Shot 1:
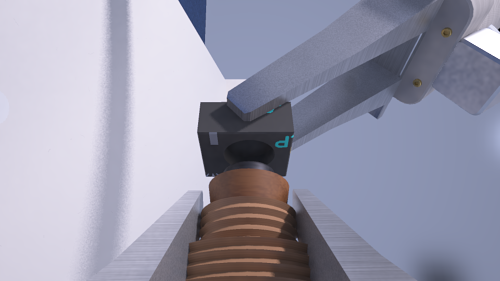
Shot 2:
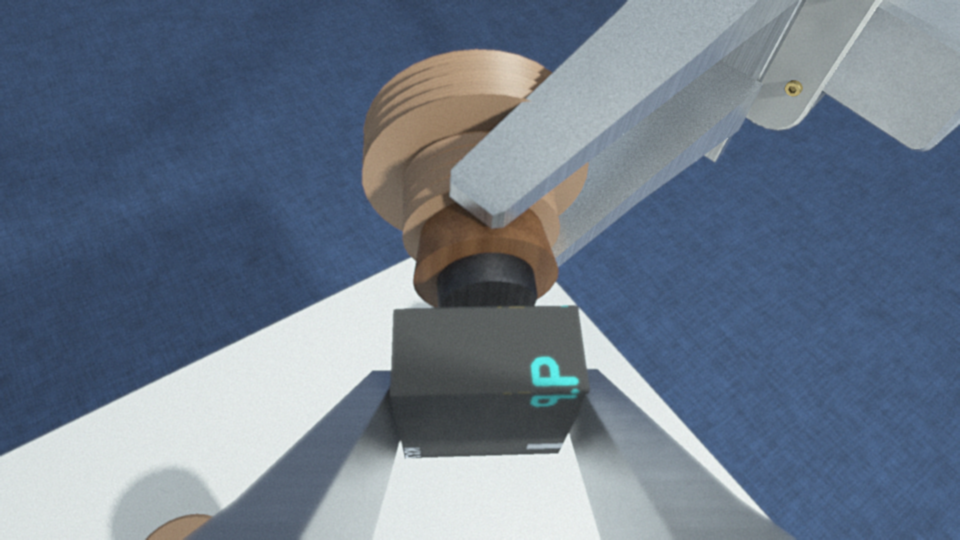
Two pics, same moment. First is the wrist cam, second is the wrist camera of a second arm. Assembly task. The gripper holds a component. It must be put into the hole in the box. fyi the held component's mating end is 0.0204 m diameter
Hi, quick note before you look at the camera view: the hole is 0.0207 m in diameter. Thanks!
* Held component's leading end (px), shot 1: [249, 174]
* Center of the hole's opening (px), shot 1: [249, 155]
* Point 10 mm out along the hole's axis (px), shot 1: [249, 176]
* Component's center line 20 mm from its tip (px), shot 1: [248, 223]
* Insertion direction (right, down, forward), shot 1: [-0.01, -0.80, 0.60]
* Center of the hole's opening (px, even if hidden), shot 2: [490, 345]
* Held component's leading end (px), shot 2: [488, 306]
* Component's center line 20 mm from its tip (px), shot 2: [480, 227]
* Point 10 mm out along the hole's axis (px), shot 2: [487, 301]
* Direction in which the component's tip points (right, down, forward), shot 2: [0.08, 0.84, -0.54]
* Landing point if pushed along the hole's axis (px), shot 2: [490, 346]
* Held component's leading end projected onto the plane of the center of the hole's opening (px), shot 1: [248, 155]
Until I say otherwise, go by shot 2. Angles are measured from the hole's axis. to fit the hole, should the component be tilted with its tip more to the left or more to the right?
left
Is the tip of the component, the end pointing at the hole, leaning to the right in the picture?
Yes
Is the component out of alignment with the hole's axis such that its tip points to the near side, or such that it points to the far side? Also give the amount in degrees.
0.8° to the near side
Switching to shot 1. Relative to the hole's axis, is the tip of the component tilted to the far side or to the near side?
Near side
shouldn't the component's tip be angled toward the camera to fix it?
no
